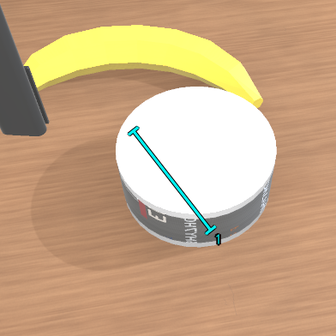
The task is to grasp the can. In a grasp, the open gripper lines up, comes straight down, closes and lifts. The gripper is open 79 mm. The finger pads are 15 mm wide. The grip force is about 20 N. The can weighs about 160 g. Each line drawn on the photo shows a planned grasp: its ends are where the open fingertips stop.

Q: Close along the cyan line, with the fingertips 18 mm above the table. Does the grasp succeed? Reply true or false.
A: false
